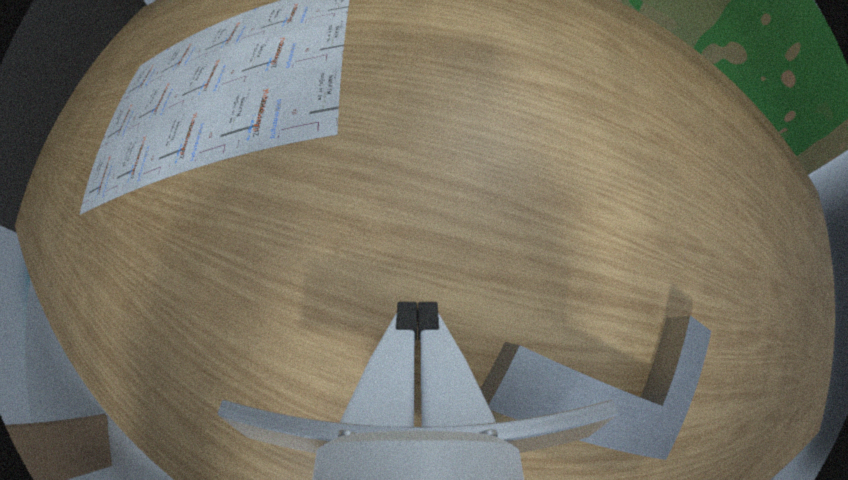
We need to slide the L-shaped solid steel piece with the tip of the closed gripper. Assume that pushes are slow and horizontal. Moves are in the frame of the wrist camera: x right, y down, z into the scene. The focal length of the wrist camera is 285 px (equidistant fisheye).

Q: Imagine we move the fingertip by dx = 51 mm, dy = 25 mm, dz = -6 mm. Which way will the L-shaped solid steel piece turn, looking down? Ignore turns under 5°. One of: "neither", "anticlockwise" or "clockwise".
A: neither
